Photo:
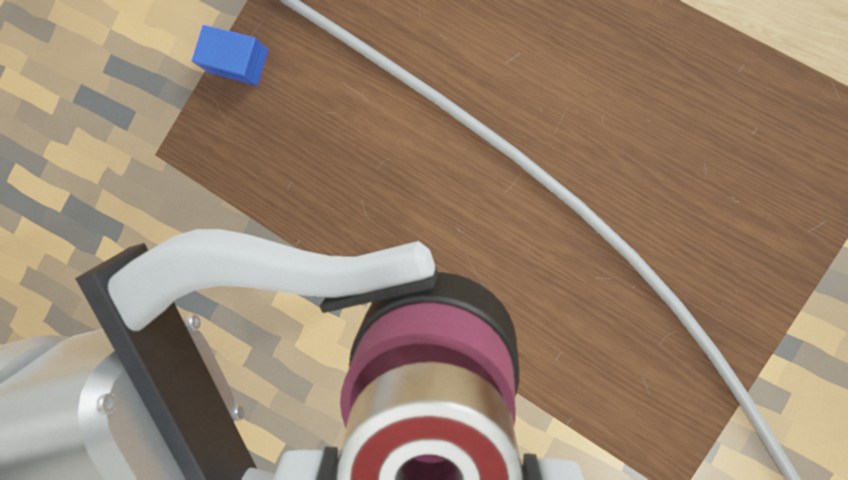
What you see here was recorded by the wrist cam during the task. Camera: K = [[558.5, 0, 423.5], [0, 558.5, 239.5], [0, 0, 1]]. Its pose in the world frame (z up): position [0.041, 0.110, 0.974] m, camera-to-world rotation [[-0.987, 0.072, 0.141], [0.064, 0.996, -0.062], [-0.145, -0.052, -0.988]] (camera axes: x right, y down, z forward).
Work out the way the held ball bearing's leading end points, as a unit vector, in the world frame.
[0.08, -0.37, -0.93]
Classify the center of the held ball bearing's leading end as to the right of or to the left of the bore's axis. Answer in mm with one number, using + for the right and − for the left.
2
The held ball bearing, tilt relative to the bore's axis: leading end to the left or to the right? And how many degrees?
4° left
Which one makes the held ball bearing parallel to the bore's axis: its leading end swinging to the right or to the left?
right
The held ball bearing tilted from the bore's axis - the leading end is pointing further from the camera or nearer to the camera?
further
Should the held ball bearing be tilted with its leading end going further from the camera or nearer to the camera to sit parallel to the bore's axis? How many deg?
3° nearer
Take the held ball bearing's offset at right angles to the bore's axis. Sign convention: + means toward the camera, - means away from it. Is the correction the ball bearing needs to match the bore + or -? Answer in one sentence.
The correction is -.
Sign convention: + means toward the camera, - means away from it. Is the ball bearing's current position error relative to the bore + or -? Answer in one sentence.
The error is +.
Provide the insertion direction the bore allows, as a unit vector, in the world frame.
[0.00, -0.39, -0.92]
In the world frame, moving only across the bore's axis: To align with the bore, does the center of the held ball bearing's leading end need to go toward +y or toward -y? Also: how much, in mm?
1 mm +y
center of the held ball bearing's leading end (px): [430, 436]
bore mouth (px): [426, 411]
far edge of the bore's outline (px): [417, 472]
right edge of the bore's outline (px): [504, 425]
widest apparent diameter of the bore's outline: 156 px
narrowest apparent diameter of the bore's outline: 129 px
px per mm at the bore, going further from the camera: 3.9
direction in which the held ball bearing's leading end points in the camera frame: [0.03, -0.31, 0.95]
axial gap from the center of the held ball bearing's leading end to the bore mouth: 10 mm
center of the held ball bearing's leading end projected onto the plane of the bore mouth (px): [434, 406]
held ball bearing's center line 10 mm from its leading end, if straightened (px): [425, 473]
